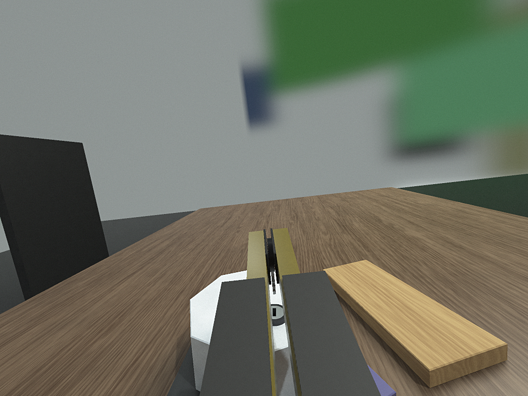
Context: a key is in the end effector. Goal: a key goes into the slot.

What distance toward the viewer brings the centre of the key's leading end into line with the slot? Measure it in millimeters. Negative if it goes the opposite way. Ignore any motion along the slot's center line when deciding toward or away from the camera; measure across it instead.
0.5

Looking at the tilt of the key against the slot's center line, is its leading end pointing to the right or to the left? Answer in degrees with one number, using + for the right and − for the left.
2.8

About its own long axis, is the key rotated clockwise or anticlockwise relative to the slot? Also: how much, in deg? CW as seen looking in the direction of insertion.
Hard to tell from this view: probably between 22.0 deg clockwise and 8.0 deg anticlockwise. I'd look again from closer, or from another side.

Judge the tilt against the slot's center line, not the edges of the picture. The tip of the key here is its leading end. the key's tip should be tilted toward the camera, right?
yes

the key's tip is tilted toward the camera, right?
no
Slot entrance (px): (274, 312)
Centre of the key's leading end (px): (274, 293)
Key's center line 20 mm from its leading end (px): (271, 266)
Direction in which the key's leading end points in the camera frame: [0.10, 0.98, 0.20]
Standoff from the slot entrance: 13.9 mm
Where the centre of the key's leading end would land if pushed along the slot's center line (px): (275, 311)
